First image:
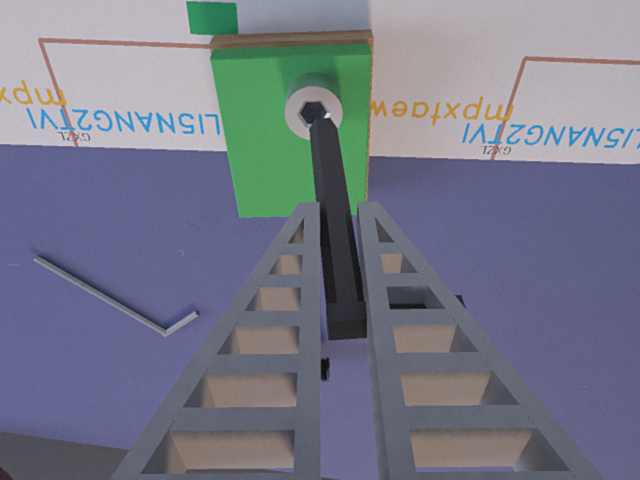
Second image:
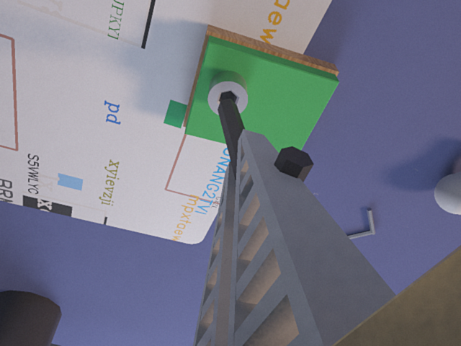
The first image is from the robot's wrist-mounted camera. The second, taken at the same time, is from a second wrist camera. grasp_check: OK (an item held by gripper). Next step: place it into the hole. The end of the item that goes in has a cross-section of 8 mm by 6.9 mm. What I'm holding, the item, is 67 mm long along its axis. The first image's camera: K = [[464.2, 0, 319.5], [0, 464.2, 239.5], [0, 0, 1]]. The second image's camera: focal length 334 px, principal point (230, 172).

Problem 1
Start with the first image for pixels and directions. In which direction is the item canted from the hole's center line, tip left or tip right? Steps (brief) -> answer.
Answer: Tip at (323, 127)
50 mm back along its center line: (341, 268)
If it were straight, that would be at (324, 246)
The difference has a component of 17.4 px right
At about 4.88 px/mm, that's 17.4 / 4.88 = 3.6 mm
Its tail end leans asin(3.6 / 50) = 4° that way, so its tip points left
Answer: Left
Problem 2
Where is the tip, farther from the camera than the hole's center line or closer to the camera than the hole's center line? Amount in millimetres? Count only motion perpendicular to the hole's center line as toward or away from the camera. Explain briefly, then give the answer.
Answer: The first image: tip at (323, 127), hole at (313, 114)
The second image: tip at (226, 106), hole at (227, 99)
Let g be the gap along the axis, d the offset away from the first image's camera, and s the offset to the right in the first image
s ≈ 2.7 mm
In the first image it looks 3.5 mm out along the axis: 0.44 g + 0.9 d - 0.02 s = 3.5
In the second image it looks -0.4 mm across the axis (right is positive): 0.95 d + 0.32 s = -0.4
Solving: g = 10.8 mm, d = -1.3 mm
Answer: 1.3 mm closer
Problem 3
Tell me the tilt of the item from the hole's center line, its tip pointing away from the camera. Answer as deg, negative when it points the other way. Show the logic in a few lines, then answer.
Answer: Tip at (323, 127)
50 mm back along its center line: (341, 268)
If it were straight, that would be at (324, 246)
The difference has a component of 23.7 px farther from the camera
At about 3.54 px/mm, that's 23.7 / 3.54 = 6.7 mm
Its tail end leans asin(6.7 / 50) = 8° that way, so its tip points closer to the camera
Answer: -8
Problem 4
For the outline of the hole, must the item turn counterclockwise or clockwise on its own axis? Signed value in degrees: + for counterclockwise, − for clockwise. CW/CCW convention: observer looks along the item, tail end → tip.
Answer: 1
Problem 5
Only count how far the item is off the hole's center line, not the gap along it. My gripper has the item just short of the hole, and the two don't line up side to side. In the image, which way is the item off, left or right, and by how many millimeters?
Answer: Right, 2.7 mm
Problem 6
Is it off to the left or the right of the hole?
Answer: right
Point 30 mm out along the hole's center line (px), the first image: (312, 168)
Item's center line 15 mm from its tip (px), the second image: (232, 126)
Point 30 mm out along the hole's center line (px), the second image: (227, 140)
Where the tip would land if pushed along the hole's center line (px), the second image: (226, 93)
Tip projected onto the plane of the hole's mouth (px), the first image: (322, 110)
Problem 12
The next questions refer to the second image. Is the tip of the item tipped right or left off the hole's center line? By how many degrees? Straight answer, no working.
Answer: 9° left
